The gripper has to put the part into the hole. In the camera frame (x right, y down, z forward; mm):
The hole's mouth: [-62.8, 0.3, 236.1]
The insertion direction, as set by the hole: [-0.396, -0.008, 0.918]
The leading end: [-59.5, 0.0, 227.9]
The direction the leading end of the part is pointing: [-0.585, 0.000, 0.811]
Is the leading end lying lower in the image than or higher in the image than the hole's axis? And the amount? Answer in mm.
0 mm

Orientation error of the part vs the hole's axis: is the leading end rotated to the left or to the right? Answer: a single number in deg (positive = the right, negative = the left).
-12

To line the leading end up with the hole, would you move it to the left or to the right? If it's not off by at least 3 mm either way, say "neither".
neither
